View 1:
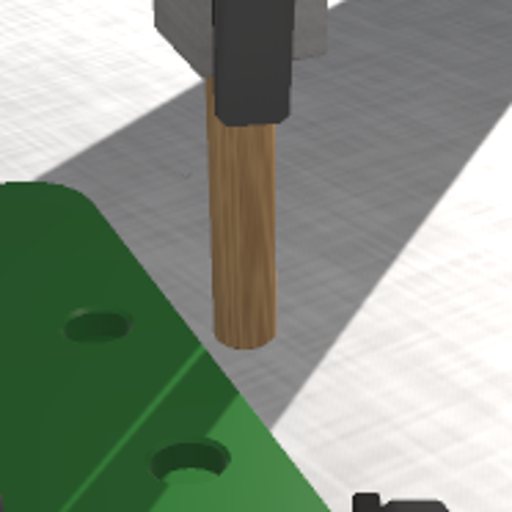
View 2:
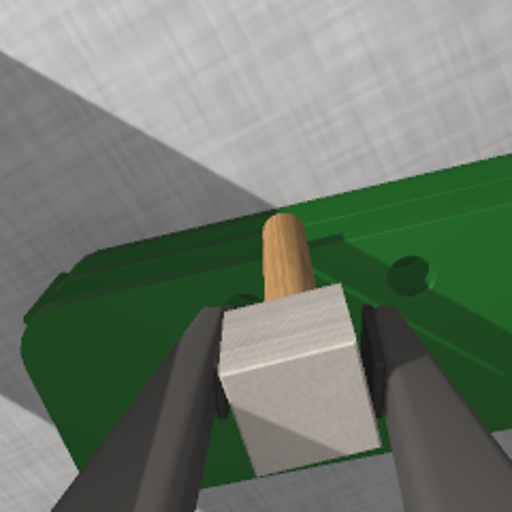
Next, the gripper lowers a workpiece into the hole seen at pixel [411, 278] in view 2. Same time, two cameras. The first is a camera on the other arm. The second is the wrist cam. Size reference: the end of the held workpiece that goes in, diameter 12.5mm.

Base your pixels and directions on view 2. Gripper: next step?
Tilt the workpiece's rear end 4° left, pivoting on its leading end. Move the workpiece 35 mm right and 24 mm to the far side. Then push it straight in.
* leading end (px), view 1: (245, 334)
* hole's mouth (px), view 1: (187, 459)
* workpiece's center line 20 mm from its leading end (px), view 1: (243, 247)
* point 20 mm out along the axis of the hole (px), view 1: (182, 364)
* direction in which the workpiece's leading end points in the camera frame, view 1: [0.04, 0.82, 0.58]
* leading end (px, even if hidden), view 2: (283, 231)
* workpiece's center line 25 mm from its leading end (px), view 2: (287, 267)
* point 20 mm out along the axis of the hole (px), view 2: (423, 309)
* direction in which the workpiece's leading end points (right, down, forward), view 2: [-0.07, -0.41, 0.91]
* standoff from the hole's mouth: 2 mm
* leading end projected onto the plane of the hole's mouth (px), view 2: (283, 229)
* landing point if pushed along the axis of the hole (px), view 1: (245, 341)
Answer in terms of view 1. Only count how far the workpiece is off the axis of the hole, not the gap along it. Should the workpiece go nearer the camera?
Yes
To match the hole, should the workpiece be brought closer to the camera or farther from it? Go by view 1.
Closer
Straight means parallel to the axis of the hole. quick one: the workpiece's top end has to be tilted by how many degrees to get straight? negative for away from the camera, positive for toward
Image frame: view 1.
-4°
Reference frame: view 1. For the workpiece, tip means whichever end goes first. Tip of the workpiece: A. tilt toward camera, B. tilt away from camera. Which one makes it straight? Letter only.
A
